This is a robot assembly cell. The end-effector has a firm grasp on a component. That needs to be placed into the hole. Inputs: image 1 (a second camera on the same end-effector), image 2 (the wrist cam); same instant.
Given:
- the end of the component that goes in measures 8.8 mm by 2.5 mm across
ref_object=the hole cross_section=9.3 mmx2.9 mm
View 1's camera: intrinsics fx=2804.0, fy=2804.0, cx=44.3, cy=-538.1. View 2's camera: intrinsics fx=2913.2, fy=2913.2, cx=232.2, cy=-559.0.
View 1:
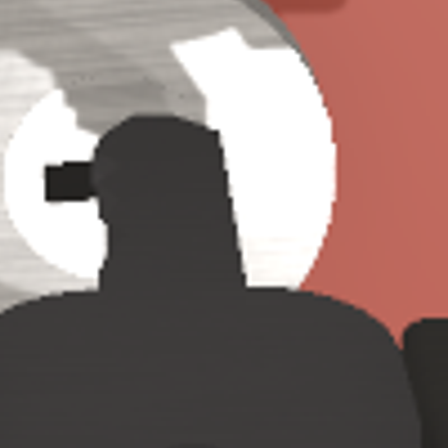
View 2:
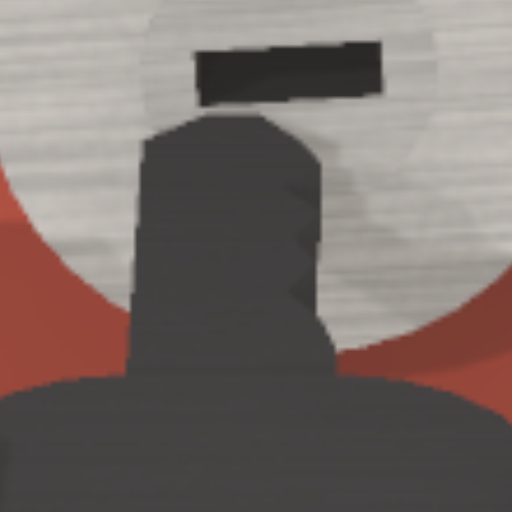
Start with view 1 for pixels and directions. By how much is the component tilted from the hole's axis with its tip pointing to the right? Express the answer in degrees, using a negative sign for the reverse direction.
0.5
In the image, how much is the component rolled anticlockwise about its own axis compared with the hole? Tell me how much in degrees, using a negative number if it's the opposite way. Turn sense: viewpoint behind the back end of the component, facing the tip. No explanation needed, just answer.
-4.0
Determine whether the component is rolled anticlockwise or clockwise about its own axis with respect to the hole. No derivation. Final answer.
clockwise
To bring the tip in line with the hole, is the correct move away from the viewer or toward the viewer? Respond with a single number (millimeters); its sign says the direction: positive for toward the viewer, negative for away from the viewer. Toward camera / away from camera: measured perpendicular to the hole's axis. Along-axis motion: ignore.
-3.1
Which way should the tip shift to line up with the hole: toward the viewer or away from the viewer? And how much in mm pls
away, 3.1 mm
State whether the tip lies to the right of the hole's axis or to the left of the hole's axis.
right
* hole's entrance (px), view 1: [112, 177]
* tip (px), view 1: [152, 131]
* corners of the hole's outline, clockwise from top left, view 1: [42, 163], [178, 151], [181, 191], [46, 204]
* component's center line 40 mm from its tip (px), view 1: [187, 437]
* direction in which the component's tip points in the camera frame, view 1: [-0.01, -0.18, 0.98]
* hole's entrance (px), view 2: [288, 73]
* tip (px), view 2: [232, 137]
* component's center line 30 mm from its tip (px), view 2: [232, 463]
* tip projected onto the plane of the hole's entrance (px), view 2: [232, 136]
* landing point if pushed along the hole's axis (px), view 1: [152, 130]
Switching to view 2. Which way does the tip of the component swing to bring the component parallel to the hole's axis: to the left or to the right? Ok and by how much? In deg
right, 0.5°
